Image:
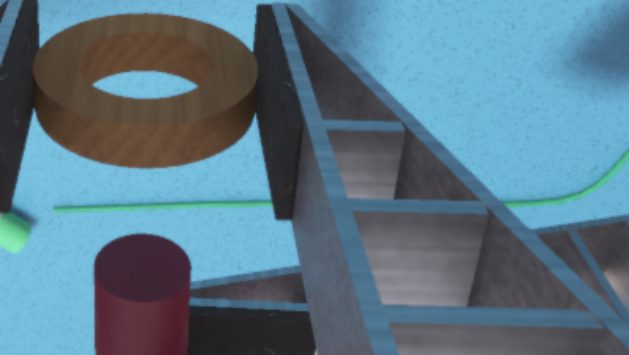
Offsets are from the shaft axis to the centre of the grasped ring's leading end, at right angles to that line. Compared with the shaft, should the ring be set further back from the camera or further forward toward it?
Further back
